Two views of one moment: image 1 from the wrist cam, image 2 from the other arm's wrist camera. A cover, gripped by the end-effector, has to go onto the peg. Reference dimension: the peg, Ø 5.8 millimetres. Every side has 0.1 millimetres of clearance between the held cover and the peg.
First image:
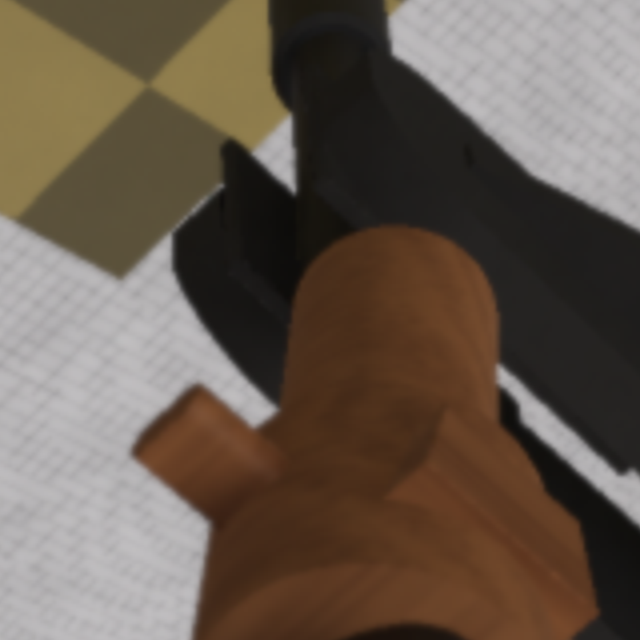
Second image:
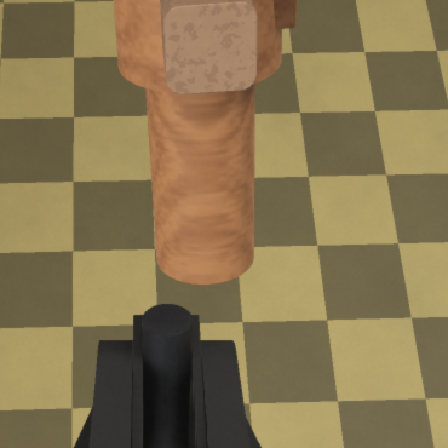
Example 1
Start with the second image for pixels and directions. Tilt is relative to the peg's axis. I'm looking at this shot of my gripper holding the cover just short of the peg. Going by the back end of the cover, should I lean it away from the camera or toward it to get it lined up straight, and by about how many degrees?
Toward the camera, 3°

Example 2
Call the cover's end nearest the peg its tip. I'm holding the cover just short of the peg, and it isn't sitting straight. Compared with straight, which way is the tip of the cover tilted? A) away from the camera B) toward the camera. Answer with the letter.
B

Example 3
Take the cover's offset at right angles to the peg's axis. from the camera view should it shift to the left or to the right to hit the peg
to the left

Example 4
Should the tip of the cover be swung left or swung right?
It should be swung left.

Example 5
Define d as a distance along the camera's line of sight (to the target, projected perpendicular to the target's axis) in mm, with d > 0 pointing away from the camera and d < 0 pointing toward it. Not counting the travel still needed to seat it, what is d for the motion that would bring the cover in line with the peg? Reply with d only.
-1.9

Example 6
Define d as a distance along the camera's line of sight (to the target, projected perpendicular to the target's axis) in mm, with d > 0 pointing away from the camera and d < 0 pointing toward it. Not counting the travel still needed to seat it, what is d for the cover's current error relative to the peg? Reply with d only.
1.9

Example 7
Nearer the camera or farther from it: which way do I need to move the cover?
Nearer the camera.
